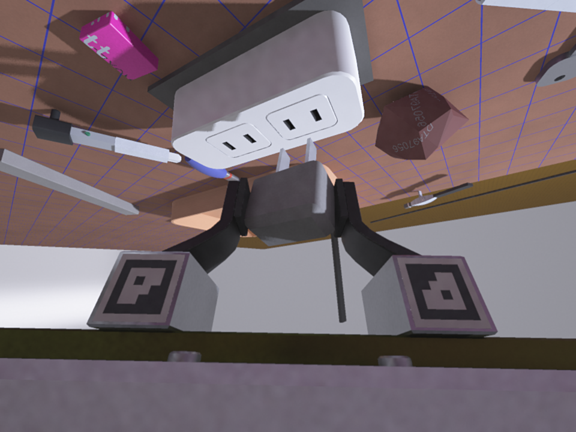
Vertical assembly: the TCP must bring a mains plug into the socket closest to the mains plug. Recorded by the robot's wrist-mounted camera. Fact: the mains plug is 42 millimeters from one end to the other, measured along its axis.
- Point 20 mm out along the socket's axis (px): [305, 161]
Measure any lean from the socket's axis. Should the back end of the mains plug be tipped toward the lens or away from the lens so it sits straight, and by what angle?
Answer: Away from the lens, 21°
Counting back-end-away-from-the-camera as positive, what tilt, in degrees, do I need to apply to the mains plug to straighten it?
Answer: 21 degrees
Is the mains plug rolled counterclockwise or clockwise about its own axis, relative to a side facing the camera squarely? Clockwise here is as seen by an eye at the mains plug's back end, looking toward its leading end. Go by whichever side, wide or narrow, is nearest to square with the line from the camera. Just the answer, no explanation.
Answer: Counterclockwise
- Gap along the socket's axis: 13.7 mm
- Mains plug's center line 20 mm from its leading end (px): [293, 182]
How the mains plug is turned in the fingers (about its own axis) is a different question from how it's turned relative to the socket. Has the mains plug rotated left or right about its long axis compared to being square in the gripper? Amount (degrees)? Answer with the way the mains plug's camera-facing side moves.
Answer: Left, 28°
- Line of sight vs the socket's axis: 53°
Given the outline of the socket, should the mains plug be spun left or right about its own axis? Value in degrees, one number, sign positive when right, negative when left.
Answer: +4
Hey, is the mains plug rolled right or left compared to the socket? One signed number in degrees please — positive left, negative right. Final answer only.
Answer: +4
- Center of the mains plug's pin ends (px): [298, 148]
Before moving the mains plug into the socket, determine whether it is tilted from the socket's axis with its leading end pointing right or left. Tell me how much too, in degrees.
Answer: Right, 7°
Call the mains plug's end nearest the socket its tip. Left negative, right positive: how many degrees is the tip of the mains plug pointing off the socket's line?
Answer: 7°
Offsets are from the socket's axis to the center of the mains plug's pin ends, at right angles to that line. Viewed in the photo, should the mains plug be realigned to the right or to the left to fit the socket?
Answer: Right
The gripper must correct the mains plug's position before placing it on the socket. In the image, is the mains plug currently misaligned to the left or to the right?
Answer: To the left
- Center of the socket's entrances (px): [302, 120]
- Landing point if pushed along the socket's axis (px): [296, 120]
